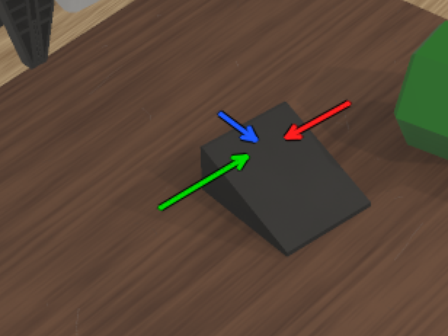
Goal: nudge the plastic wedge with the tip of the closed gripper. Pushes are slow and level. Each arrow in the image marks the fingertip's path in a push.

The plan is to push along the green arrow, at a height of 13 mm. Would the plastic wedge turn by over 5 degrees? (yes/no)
yes
